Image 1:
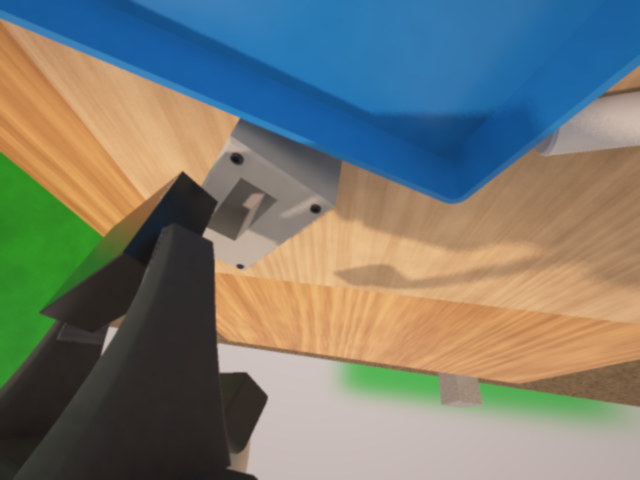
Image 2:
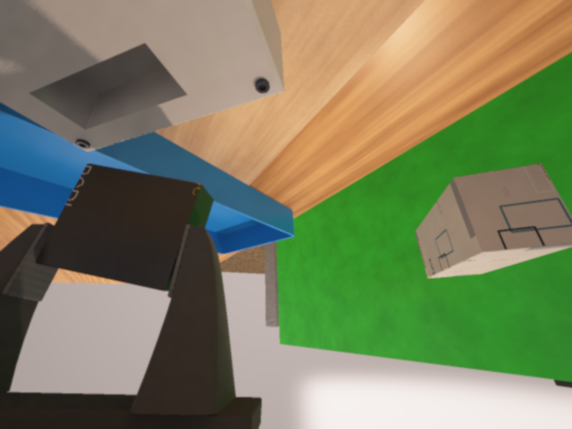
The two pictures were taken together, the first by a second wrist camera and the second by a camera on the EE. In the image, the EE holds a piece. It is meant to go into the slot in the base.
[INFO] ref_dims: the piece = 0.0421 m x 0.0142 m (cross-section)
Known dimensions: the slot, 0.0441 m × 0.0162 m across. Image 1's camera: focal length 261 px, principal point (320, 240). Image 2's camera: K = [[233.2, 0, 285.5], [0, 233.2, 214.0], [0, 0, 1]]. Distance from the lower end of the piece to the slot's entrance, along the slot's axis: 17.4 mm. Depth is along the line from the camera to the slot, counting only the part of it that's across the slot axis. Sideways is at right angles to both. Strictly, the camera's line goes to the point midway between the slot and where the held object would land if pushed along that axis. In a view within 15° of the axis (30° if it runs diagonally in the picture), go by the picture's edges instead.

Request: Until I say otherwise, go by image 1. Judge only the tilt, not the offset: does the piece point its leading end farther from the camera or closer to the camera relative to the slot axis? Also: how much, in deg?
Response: 15° farther

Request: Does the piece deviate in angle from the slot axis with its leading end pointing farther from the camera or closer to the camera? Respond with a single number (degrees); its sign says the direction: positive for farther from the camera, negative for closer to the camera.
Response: +15

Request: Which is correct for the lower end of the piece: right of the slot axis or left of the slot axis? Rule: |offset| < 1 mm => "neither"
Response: Left

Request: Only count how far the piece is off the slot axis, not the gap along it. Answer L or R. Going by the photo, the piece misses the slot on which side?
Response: L

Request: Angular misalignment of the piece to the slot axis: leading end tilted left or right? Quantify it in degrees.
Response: 1° left

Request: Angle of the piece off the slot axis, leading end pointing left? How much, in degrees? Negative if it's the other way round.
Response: +1

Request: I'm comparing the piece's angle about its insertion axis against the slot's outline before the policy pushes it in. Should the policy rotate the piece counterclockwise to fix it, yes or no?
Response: Yes.

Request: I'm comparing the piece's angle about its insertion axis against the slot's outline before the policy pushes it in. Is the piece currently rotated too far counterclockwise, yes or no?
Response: No.

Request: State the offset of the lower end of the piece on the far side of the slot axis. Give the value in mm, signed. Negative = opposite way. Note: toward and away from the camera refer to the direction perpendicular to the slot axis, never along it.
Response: -4

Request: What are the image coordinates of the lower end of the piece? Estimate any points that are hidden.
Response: (162, 215)

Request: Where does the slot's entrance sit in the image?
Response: (237, 214)

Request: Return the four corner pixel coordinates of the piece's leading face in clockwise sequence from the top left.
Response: (111, 228), (183, 170), (218, 201), (147, 249)

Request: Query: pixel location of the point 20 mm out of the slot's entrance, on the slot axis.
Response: (221, 252)

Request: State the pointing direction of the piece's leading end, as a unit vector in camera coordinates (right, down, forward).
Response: [-0.01, -0.69, 0.72]

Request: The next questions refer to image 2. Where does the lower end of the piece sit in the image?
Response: (154, 181)

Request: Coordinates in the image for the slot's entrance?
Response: (109, 93)

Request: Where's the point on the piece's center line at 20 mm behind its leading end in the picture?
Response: (133, 232)

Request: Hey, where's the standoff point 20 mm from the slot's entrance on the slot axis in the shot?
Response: (91, 145)

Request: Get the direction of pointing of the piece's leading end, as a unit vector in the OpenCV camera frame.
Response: [0.19, -0.93, 0.31]

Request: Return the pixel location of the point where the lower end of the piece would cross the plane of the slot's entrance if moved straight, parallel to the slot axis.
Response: (162, 144)

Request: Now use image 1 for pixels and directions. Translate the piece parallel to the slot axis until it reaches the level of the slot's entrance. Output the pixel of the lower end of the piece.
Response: (184, 181)
